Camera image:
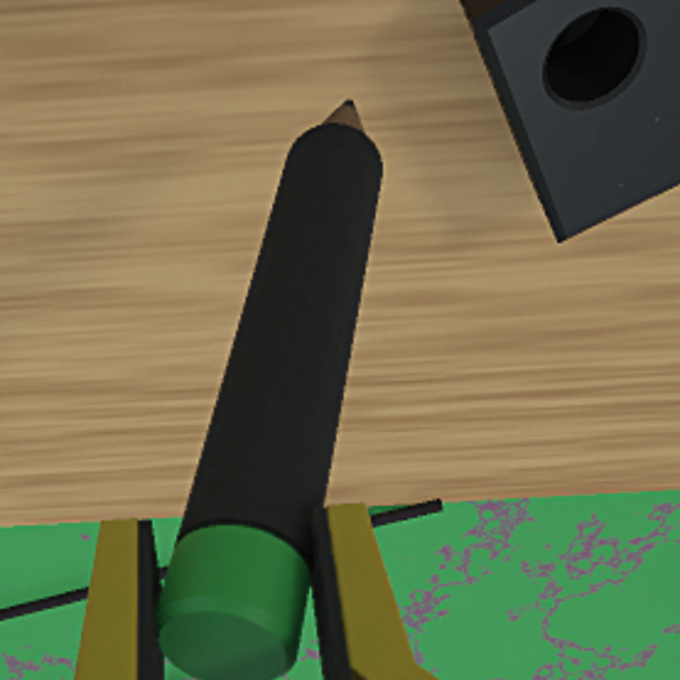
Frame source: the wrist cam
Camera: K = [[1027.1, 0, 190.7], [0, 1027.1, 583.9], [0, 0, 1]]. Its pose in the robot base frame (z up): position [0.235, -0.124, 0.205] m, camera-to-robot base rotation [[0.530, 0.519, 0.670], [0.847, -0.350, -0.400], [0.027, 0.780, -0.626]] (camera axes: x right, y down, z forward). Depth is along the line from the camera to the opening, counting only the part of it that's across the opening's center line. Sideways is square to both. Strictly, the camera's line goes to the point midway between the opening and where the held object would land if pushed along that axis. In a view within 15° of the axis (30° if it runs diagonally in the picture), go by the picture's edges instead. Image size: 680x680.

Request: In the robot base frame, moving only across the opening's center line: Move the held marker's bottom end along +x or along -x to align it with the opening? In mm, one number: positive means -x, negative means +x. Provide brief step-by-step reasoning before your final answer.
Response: Move right ≈ 37.5 mm, along [-0.01, 1.00, 0.00]
Move farther from the camera ≈ 22.7 mm, along [1.00, 0.01, 0.00]
x: 37.5 × -0.01 + 22.7 × 1.0 = 22.3 mm
=> -22.3
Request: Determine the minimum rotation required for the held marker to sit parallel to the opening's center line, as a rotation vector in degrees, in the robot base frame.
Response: [-12, 6, 0]
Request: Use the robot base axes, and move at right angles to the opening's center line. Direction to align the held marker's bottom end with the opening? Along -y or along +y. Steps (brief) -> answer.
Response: Move right ≈ 37.5 mm, along [-0.01, 1.00, 0.00]
Move farther from the camera ≈ 22.7 mm, along [1.00, 0.01, 0.00]
y: 37.5 × 1.0 + 22.7 × 0.01 = 37.7 mm
=> +y
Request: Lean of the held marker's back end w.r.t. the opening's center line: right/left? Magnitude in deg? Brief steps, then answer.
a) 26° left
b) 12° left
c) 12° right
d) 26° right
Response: Leading end at (349, 103)
50 mm back along its center line: (307, 283)
If it were straight, that would be at (394, 283)
The difference has a component of 76.7 px left
At about 7.53 px/mm, that's 76.7 / 7.53 = 10.2 mm
Its back end leans asin(10.2 / 50) = 12° that way, so its leading end points right
=> b
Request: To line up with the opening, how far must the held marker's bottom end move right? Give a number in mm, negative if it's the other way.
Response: 37.5
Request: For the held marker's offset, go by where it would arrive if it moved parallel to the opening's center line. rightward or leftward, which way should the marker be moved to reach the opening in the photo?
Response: rightward
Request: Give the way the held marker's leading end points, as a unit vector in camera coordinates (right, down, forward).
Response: [0.21, -0.77, 0.60]
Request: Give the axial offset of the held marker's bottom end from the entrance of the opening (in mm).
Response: 12.0
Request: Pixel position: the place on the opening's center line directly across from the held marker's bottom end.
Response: (613, 93)
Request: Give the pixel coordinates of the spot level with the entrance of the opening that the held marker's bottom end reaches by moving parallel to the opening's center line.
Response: (340, 69)
